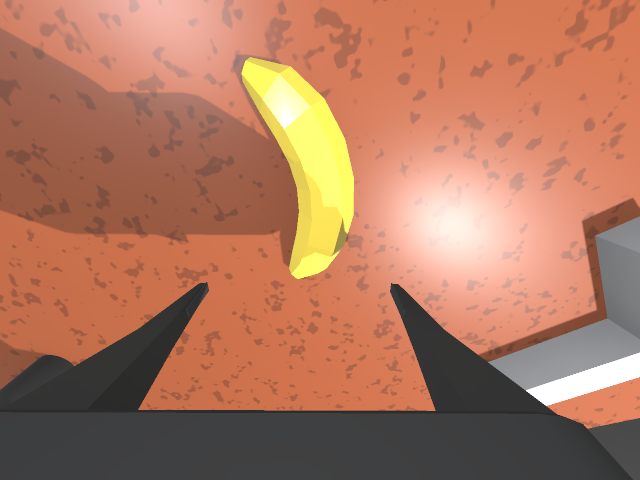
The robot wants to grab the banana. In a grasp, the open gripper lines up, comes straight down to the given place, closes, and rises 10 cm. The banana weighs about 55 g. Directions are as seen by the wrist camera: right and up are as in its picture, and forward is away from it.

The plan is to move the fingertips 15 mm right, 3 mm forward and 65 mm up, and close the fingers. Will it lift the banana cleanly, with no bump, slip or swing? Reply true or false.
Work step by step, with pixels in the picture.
Open fingertips: (238, 165) and (416, 166)
Their height above the table: 6 mm
Way in: clear.
The fingers overlap it by 20 mm from their tips.
Width at the pads: 31 mm
Once gripped, the pads press on it about 15° from head-on.
Weight: about 55 g
Center of mass: (312, 185), 9 mm horizontally from the middle of where it's gripped
The pads can hold that.
Answer: true
